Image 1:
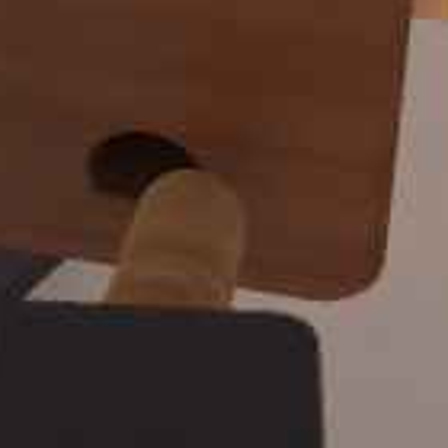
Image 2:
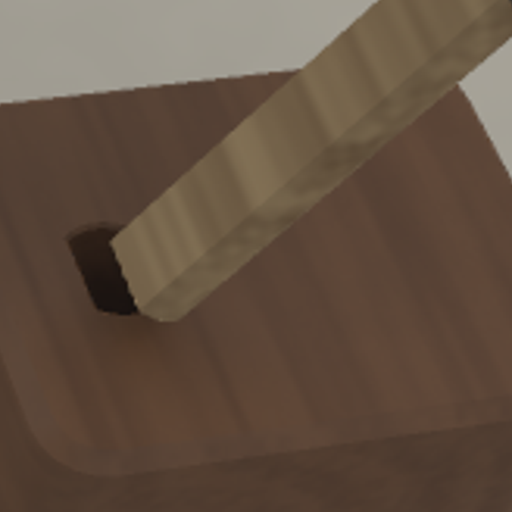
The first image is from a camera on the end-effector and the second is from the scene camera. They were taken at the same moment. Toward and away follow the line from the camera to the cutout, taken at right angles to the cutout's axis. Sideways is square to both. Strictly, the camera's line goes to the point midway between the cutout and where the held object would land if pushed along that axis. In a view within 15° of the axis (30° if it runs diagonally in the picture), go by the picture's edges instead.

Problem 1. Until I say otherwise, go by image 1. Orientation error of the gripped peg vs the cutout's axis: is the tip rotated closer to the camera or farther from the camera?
Farther

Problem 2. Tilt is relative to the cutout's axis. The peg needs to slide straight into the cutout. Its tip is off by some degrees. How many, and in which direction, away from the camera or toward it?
25.6 degrees, away from the camera.
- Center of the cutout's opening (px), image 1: [145, 179]
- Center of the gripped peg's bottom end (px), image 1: [191, 222]
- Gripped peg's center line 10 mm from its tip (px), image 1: [178, 267]
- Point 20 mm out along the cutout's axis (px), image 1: [96, 365]
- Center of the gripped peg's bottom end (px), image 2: [143, 281]
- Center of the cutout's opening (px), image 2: [114, 268]
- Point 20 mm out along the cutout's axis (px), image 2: [179, 118]
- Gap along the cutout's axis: 3.9 mm
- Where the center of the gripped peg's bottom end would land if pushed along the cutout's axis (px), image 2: [130, 308]
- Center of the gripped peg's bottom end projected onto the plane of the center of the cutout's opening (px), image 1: [198, 188]

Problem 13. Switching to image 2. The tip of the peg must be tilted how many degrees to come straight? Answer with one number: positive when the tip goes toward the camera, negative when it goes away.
-14.4°

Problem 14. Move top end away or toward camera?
toward
